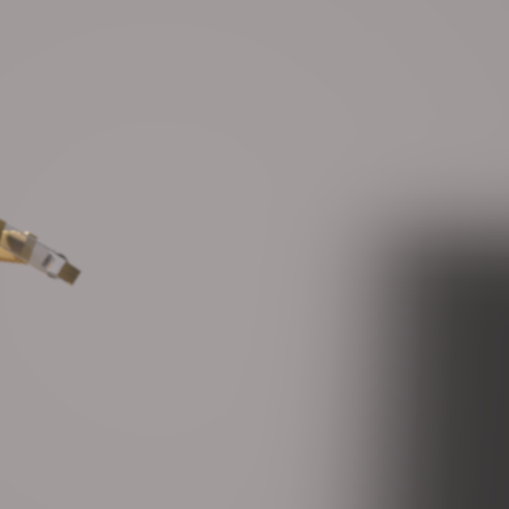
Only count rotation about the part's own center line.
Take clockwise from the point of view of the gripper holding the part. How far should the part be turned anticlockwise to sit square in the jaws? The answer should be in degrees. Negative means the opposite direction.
-7

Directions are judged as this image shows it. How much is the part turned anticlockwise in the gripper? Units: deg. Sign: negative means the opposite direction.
-7
